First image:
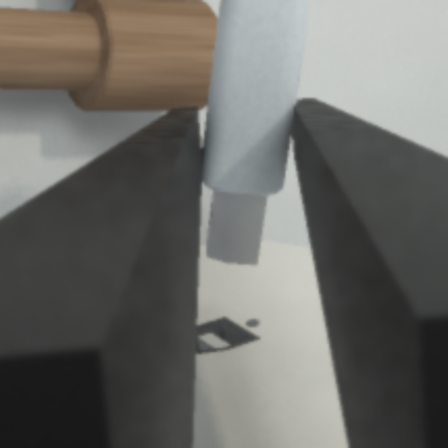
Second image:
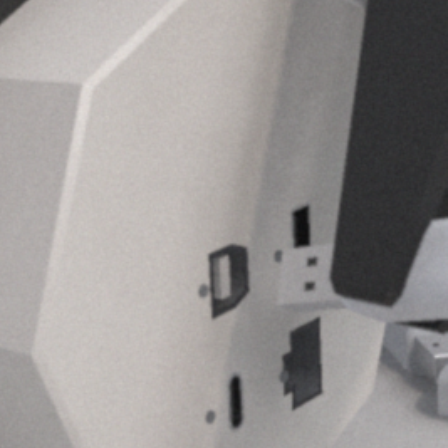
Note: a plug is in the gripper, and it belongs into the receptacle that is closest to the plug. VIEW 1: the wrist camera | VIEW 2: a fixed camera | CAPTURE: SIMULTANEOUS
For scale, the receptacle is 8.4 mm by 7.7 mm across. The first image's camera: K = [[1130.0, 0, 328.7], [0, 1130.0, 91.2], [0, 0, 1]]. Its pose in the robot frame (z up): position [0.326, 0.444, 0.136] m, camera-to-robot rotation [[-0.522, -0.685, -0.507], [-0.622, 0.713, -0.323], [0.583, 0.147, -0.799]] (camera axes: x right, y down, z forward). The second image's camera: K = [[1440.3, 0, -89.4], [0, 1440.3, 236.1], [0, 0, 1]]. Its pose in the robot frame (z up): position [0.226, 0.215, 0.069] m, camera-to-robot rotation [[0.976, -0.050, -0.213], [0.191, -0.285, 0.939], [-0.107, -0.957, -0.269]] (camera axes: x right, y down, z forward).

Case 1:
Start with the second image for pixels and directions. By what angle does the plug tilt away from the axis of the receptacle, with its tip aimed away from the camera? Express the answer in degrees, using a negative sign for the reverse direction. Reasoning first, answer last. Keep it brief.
If it were straight, the plug would be seen about 58° from end-on
It's seen about 50° from end-on
Its tail end leans 58 - 50 = 8° toward the camera, so its tip points away from the camera
Answer: 8
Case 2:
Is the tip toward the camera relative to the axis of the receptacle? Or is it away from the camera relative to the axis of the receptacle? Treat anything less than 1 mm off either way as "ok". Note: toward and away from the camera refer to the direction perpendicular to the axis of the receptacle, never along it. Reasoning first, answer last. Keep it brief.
The second image: tip at (295,283), receptacle at (229,278)
The first image: tip at (231,249), receptacle at (214,336)
Let g be the gap along the axis, d the offset away from the second image's camera, and s the offset downward in the second image
s ≈ -0.9 mm
In the second image it looks 9.2 mm out along the axis: 0.82 g + 0.57 d = 9.2
In the first image it looks 3.3 mm across the axis (right is positive): -0.99 d - 0.11 s = 3.3
Solving: g = 13.5 mm, d = -3.2 mm
Answer: Toward
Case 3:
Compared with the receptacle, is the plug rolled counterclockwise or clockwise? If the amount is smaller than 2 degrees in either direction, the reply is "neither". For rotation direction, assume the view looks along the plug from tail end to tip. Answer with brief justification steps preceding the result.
Across its tip, its midline runs from (292,311) to (298,256)
Matched to the receptacle, that would run from (302,310) to (288,256)
So it's rolled about 31° clockwise
Answer: Clockwise
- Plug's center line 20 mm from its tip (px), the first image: (248,124)
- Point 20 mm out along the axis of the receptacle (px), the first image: (205,206)
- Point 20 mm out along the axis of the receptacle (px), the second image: (347,299)
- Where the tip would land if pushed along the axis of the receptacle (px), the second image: (218,269)
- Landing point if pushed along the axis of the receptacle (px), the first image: (237,336)
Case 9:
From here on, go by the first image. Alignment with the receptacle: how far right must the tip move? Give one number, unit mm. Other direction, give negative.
-3.3
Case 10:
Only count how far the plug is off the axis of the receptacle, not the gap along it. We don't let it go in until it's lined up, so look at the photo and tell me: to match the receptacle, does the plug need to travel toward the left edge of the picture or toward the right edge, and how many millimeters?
Toward the left edge, 3.3 mm
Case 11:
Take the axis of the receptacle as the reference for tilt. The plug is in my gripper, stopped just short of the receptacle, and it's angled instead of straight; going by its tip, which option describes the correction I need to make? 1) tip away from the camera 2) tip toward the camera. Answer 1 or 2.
2
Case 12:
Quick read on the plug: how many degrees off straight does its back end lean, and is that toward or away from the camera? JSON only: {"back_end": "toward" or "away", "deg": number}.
{"back_end": "toward", "deg": 11}
